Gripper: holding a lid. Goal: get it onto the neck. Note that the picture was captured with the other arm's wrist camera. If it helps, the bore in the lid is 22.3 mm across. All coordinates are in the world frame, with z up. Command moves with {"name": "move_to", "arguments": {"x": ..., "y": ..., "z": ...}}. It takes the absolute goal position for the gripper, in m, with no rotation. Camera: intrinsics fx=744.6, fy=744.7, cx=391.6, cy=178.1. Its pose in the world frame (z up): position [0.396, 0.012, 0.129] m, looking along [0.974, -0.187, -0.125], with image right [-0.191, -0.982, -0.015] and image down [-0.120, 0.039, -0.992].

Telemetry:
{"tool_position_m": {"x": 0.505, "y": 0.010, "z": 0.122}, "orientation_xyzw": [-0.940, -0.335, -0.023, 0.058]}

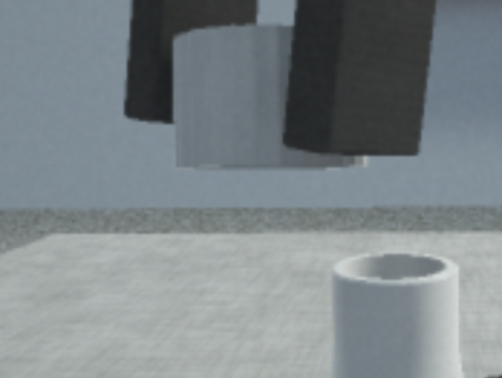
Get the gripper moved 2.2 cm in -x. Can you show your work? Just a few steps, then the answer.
Now at {"x": 0.505, "y": 0.010, "z": 0.122}
Move by {"x": -0.022, "y": 0.000, "z": 0.000}
x: 0.505 - 0.022 = 0.483
y: 0.010 + 0.000 = 0.010
z: 0.122 + 0.000 = 0.122
Answer: {"name": "move_to", "arguments": {"x": 0.483, "y": 0.010, "z": 0.122}}
